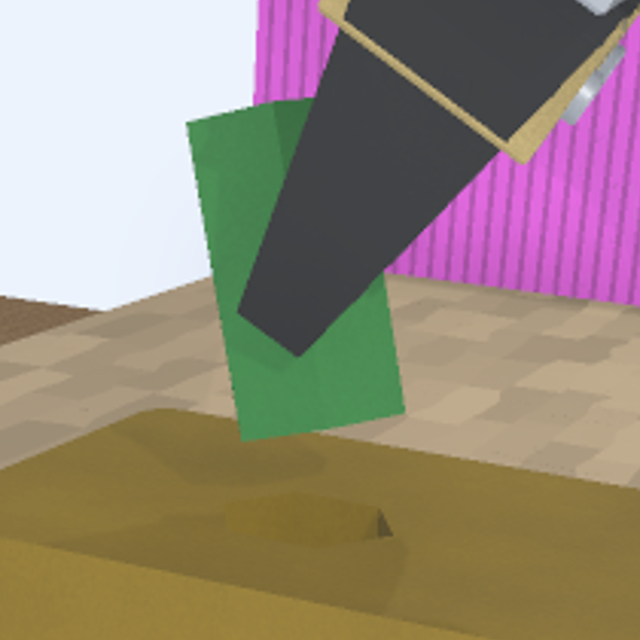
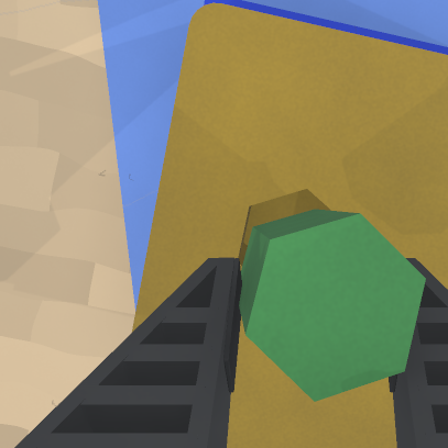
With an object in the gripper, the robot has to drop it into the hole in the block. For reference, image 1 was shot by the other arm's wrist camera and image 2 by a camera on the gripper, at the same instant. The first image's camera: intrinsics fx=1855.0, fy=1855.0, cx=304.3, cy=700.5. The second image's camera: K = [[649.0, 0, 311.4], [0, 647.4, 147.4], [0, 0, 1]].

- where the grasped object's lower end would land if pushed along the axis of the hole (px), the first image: (315, 517)
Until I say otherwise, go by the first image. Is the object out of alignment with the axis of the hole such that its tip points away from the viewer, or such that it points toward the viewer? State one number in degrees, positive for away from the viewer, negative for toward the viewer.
-11
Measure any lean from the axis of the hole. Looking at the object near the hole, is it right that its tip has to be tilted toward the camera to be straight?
No
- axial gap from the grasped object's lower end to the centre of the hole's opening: 1.27 cm
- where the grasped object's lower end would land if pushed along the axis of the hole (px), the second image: (300, 249)
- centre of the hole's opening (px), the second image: (294, 245)
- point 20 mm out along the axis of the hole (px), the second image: (291, 282)
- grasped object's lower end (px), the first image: (321, 425)
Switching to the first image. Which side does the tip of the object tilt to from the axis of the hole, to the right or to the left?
right
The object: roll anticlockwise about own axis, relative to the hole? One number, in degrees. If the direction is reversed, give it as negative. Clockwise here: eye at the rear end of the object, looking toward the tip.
-3
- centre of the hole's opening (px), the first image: (306, 518)
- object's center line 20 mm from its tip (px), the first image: (296, 273)
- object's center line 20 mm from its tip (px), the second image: (314, 285)
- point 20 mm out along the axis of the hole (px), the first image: (315, 372)
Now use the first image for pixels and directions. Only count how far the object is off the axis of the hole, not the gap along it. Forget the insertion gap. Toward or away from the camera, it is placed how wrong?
Too far away from the camera
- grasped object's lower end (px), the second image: (298, 272)
